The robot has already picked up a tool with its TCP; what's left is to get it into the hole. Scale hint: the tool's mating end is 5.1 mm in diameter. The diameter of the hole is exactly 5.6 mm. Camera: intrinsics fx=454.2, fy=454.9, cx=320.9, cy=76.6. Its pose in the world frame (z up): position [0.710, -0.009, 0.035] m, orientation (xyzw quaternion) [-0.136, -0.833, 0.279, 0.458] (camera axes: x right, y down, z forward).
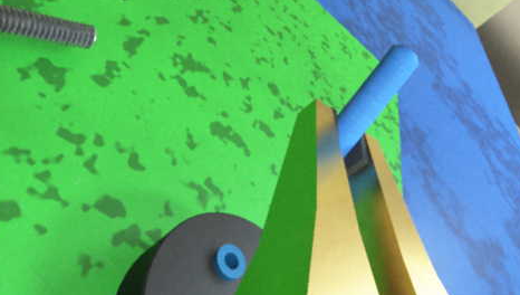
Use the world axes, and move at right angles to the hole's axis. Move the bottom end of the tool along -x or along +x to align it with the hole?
-x
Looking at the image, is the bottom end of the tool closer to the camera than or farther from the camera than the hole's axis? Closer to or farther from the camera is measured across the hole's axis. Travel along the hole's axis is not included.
closer
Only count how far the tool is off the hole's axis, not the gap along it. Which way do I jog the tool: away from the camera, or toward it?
away
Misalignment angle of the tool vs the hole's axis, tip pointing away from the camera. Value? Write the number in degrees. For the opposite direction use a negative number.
-16
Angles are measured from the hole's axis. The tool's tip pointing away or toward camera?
toward
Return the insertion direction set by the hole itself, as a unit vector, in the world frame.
[0.00, 0.00, -1.00]
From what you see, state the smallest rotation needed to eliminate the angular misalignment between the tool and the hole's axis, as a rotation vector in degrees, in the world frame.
[-18, 13, 0]
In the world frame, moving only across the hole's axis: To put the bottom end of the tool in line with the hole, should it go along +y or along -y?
+y
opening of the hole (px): (231, 260)
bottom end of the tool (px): (261, 236)
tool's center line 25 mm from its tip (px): (311, 172)
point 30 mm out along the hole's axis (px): (293, 218)
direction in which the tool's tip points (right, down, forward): [-0.61, 0.78, 0.11]
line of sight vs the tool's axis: 64°
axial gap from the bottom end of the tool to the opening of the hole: 18.1 mm
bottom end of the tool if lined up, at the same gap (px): (267, 236)
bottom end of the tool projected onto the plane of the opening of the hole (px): (225, 261)
